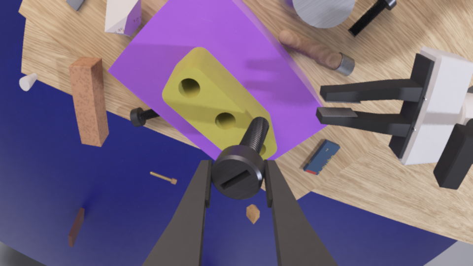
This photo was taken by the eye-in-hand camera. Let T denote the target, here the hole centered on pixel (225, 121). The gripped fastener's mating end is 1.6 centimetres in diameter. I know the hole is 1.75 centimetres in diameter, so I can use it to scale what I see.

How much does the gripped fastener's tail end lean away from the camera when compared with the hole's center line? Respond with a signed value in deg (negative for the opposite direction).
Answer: -12.6
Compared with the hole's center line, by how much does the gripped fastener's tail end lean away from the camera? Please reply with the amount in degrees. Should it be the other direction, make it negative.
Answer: -12.6
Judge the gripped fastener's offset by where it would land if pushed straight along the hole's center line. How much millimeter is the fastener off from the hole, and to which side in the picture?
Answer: 28.9 mm to the right
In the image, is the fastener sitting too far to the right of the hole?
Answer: Yes
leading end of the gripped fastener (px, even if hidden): (260, 125)
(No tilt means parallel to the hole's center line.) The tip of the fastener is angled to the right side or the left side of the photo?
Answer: It is angled to the right side.
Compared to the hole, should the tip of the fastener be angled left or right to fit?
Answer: Left.
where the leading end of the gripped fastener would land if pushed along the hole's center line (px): (259, 123)
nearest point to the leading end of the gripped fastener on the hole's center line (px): (225, 122)
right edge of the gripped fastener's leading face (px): (268, 125)
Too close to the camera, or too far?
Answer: Too far.
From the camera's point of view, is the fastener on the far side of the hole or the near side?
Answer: The far side
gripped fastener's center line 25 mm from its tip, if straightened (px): (262, 143)
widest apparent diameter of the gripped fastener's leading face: 17 px
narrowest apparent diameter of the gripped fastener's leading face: 16 px
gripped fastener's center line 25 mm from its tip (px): (254, 137)
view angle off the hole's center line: 33.4 degrees
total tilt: 19.0 degrees
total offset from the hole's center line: 29.2 mm
